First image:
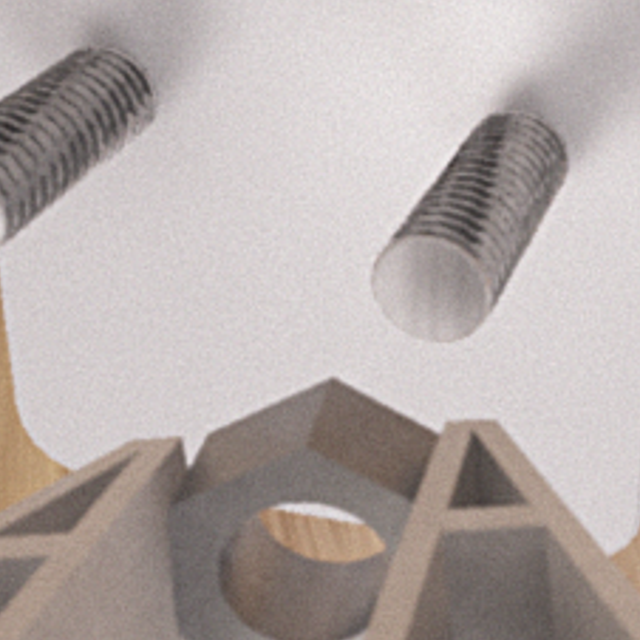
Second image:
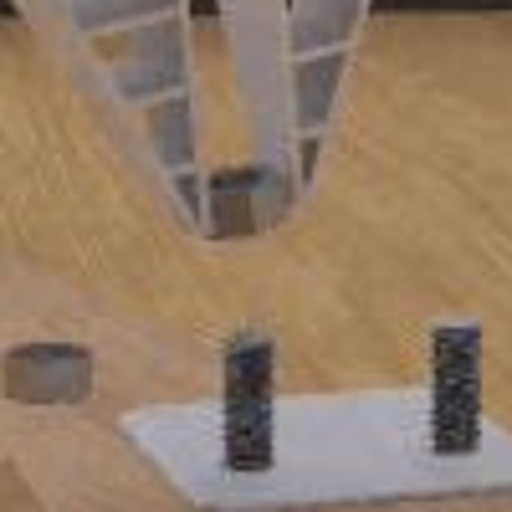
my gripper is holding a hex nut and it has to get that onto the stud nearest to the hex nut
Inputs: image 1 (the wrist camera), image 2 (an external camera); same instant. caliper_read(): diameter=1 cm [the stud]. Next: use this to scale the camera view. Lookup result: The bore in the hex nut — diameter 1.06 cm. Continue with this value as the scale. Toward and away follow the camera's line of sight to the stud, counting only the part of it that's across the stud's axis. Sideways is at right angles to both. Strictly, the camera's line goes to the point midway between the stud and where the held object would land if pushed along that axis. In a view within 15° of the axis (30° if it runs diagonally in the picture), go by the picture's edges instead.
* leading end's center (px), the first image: (334, 495)
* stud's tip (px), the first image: (429, 291)
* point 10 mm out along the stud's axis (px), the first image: (382, 363)
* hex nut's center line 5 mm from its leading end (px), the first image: (318, 541)
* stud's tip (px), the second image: (248, 333)
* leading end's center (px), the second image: (241, 224)
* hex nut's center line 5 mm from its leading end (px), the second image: (237, 198)
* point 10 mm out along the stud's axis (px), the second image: (249, 279)
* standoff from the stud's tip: 19 mm
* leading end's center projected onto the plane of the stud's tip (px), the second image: (240, 328)
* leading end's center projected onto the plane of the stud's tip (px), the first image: (432, 338)
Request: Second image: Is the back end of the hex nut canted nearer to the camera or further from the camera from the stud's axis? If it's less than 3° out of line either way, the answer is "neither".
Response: nearer
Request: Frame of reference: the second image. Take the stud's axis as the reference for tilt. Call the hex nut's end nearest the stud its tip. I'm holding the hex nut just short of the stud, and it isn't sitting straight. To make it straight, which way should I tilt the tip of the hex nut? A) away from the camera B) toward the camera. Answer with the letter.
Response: B
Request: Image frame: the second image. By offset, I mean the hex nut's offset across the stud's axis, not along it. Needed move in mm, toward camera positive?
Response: 4 mm
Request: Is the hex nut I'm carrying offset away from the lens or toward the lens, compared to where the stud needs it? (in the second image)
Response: It's offset away from the lens.
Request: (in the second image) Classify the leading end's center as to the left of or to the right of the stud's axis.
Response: left
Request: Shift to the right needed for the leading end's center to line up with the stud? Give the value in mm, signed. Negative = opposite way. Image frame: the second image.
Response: 1
